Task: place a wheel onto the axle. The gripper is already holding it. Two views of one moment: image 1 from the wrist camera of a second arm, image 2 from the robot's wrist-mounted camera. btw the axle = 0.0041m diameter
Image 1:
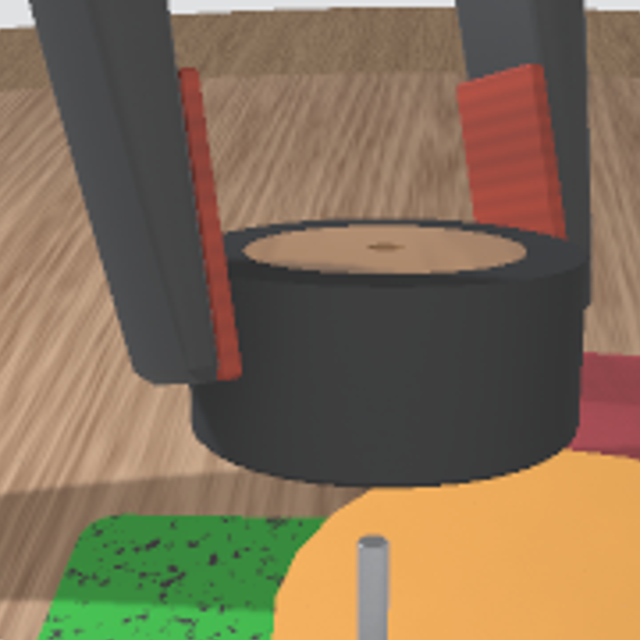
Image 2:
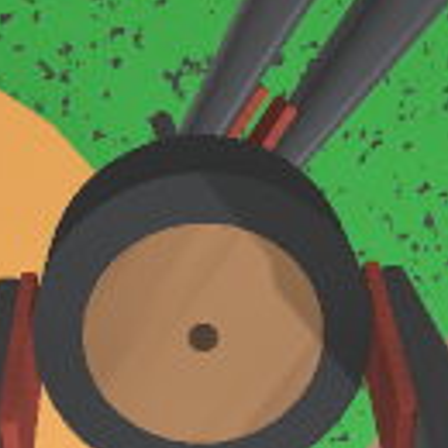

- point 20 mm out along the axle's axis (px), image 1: (374, 393)
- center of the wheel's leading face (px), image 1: (384, 422)
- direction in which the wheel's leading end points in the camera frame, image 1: [0.00, 0.91, 0.42]
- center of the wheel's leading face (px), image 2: (199, 281)
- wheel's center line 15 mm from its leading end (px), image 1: (385, 302)
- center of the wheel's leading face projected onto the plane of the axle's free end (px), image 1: (383, 528)
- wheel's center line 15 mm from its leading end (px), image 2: (201, 318)
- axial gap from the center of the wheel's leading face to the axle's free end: 14.9 mm
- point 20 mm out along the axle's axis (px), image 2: (221, 277)
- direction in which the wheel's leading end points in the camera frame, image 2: [-0.01, -0.24, 0.97]
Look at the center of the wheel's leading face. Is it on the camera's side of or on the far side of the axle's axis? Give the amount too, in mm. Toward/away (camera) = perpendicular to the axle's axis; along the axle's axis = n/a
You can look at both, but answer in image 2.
0.9 mm to the far side
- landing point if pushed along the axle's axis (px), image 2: (191, 257)
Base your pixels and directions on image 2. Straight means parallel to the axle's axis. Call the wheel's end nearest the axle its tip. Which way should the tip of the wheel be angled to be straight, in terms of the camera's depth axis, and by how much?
Away from the camera, 4°
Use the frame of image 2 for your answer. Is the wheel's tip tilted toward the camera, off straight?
Yes.
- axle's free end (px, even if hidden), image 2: (209, 245)
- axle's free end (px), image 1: (373, 541)
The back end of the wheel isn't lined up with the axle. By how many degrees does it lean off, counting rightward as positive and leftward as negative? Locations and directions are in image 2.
-5°
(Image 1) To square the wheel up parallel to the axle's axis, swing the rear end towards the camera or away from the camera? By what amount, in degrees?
6° towards
